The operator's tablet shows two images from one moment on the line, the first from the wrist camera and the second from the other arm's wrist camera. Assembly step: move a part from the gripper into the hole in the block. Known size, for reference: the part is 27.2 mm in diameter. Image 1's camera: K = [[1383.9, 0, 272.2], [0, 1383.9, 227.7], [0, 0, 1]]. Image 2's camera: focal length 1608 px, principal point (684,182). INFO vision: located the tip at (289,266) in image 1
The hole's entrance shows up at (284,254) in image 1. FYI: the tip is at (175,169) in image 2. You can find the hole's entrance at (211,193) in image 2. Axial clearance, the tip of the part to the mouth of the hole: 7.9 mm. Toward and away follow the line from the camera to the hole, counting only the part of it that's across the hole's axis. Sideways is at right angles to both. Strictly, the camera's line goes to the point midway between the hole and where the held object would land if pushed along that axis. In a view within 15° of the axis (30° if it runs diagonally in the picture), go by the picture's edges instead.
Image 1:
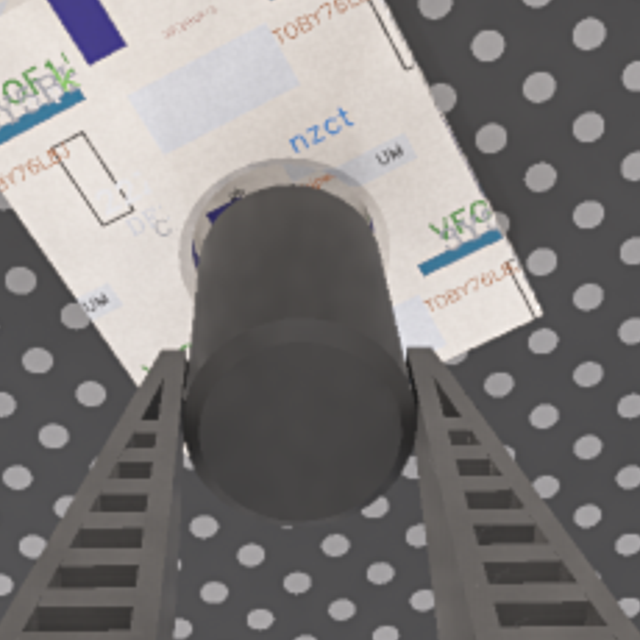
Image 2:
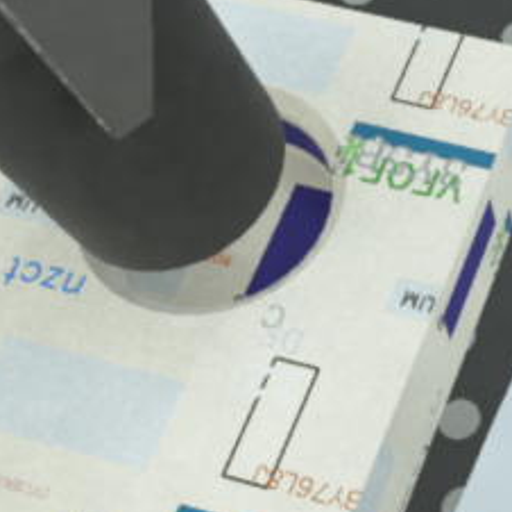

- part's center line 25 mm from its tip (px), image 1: (294,338)
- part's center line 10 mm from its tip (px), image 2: (143,130)
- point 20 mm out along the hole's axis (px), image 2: (161,100)
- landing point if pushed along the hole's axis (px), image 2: (195,203)
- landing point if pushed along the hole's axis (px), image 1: (286,242)

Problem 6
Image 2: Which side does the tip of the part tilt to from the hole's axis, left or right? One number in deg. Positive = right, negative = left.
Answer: 6

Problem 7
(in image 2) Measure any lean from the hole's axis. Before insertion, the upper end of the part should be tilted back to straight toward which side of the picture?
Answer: Right

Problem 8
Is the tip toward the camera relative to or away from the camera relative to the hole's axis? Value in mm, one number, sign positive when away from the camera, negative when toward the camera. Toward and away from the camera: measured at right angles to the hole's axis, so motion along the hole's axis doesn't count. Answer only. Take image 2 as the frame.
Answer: -0.3

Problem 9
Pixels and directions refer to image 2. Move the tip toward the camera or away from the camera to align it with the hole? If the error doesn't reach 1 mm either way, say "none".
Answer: none

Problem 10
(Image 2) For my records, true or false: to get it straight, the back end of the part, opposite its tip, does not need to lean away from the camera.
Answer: False

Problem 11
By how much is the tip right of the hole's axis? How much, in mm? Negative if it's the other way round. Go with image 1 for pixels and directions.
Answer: 0.5
